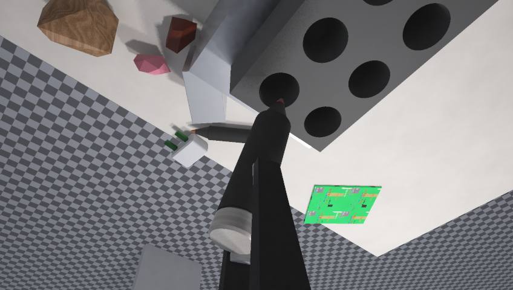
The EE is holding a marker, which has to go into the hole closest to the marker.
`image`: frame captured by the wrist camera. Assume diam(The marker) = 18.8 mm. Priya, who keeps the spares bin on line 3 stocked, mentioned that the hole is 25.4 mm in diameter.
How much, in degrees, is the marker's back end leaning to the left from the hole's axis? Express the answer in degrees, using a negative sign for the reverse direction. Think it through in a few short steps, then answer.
Leading end at (281, 99)
50 mm back along its center line: (259, 162)
If it were straight, that would be at (294, 157)
The difference has a component of 35.5 px to the left
At about 2.27 px/mm, that's 35.5 / 2.27 = 15.6 mm
Its back end leans asin(15.6 / 50) = 18° that way, so its leading end points to the right
Final answer: +18
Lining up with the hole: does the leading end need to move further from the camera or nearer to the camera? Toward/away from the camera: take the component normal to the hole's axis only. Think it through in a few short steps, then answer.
Leading end at (281, 99), hole at (279, 91)
Gap along the axis ≈ 16.6 mm
Pushed straight in, it lands at (278, 85)
Its miss has a component of 5.8 px nearer to the camera
Scale that way ≈ 1.43 px/mm
Offset = 5.8 / 1.43 = 4.1 mm
Final answer: further
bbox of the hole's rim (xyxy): [258, 72, 299, 108]
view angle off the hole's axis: 29 degrees
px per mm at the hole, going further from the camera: 1.4
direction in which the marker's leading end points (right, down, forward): [0.25, -0.67, 0.70]
